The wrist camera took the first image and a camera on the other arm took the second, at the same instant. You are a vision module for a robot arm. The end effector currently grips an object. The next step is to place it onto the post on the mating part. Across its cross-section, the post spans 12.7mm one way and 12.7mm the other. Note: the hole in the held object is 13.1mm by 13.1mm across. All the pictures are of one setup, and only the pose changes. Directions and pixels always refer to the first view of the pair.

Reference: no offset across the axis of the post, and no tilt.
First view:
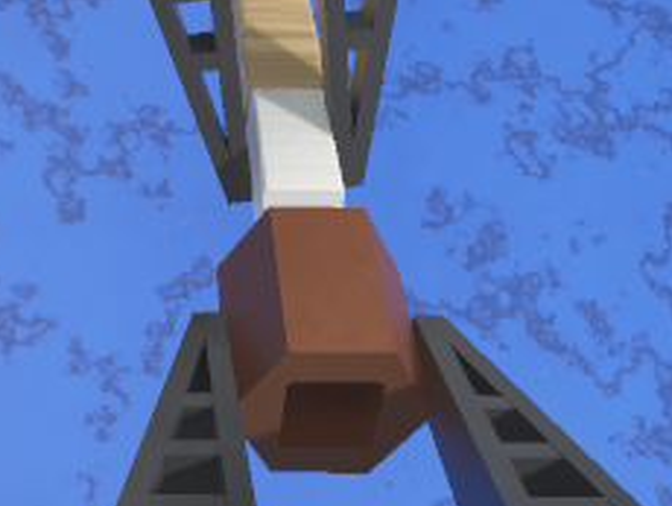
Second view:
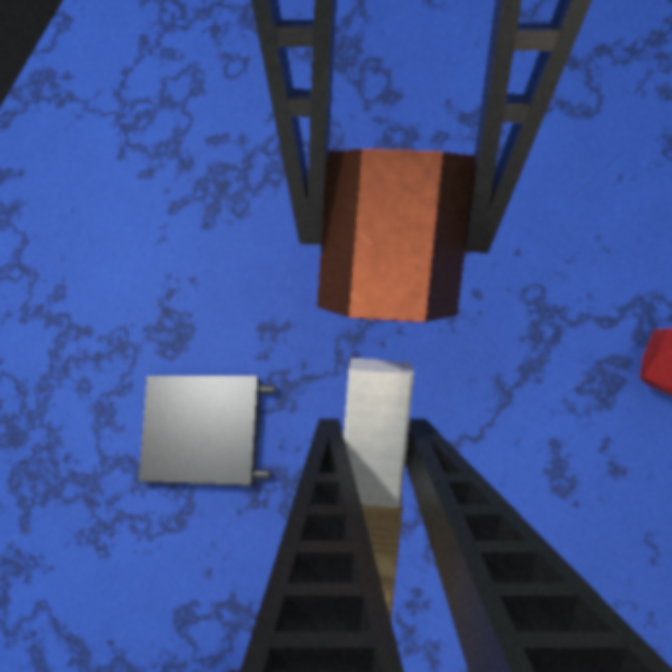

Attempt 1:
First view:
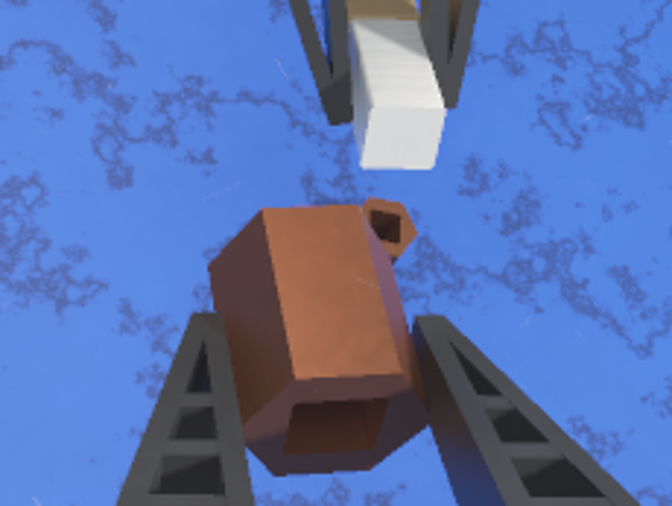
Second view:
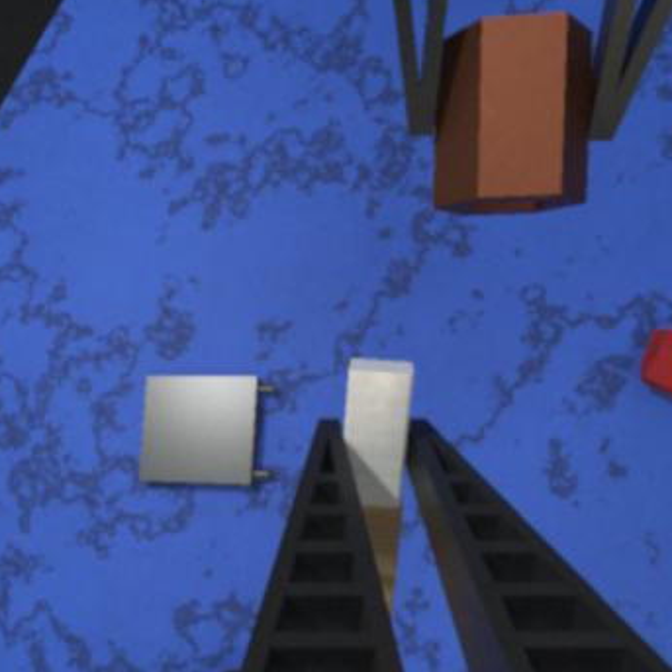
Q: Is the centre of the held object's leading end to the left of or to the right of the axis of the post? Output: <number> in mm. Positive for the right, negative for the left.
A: -19.9
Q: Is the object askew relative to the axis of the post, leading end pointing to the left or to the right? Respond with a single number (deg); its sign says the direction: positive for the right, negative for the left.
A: -2
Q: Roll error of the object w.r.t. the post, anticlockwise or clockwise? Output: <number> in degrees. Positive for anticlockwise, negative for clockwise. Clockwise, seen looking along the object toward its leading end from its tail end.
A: 0
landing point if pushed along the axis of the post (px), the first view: [280, 134]
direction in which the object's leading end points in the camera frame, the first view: [-0.10, -0.79, 0.61]
